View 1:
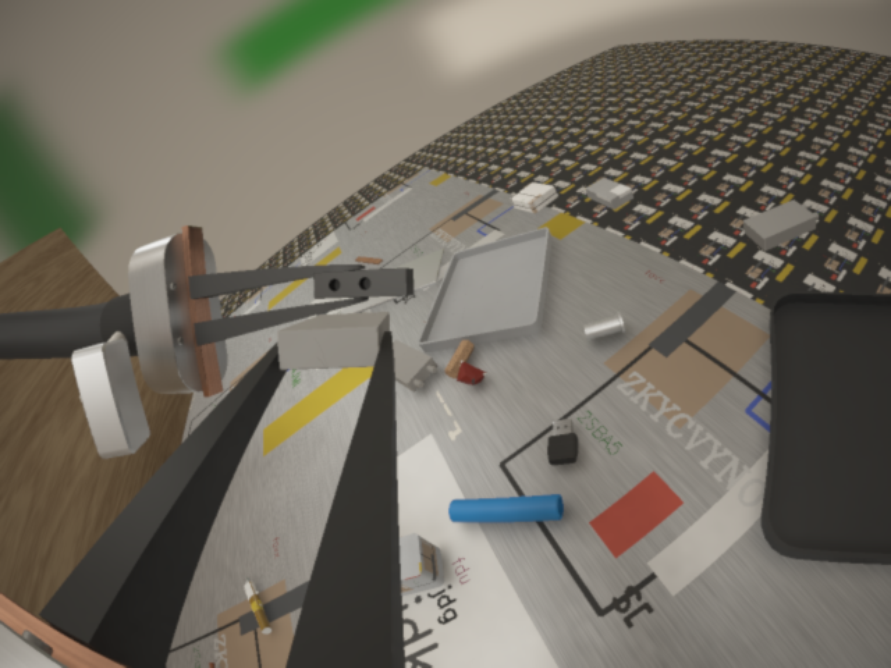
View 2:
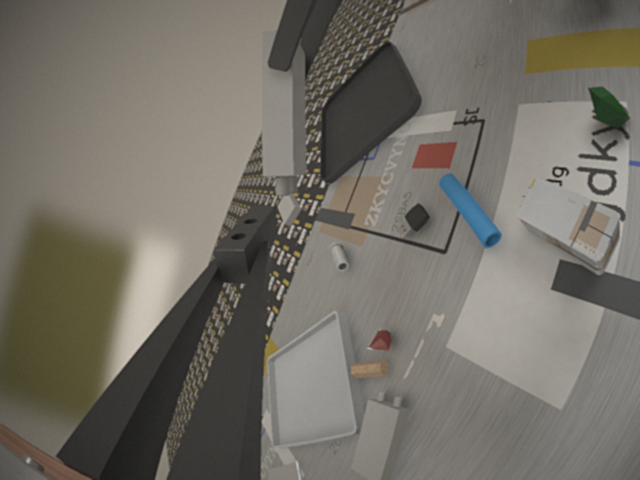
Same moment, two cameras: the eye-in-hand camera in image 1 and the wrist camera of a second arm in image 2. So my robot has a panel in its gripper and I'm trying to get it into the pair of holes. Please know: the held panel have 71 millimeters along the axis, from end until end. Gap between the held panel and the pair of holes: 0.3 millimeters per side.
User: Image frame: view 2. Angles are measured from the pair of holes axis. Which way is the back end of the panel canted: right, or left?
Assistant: It's canted right.

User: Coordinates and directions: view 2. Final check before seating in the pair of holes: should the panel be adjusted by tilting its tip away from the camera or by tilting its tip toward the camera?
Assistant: It should be adjusted by tilting its tip 12° away from the camera.

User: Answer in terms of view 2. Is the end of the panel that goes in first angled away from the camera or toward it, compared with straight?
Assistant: toward

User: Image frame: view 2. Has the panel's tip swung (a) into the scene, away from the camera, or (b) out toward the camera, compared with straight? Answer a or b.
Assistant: b

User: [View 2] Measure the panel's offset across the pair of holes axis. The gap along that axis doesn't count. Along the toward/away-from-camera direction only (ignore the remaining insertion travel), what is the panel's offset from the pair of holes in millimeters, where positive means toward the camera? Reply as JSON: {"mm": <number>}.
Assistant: {"mm": -1.8}

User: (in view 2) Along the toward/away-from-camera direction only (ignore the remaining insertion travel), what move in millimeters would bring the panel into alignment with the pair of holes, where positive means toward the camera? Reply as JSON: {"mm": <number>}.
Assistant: {"mm": 1.8}

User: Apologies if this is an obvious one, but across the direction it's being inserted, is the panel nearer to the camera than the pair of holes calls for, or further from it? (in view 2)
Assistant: further

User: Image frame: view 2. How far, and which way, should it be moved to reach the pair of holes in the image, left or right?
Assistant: 21.0 mm left

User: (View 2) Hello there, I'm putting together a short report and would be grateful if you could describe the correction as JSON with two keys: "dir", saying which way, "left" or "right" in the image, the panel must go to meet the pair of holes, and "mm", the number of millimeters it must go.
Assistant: {"dir": "left", "mm": 21.0}

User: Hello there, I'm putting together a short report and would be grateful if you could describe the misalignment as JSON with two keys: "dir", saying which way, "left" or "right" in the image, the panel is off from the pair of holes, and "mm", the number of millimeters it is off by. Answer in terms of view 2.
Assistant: {"dir": "right", "mm": 21.0}
